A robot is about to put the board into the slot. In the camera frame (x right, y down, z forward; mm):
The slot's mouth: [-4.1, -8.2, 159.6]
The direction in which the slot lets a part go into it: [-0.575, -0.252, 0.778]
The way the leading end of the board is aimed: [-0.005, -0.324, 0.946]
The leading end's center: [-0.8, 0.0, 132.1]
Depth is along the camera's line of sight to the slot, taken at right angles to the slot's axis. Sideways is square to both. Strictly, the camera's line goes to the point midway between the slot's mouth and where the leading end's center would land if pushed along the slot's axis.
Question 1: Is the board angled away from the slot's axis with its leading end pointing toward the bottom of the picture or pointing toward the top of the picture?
Up

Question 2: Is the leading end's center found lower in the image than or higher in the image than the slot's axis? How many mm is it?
5.8 mm lower

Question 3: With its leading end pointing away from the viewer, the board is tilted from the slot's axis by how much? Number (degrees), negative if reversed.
31

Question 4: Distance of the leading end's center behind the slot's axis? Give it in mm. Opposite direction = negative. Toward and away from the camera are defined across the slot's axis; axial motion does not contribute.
-12.5
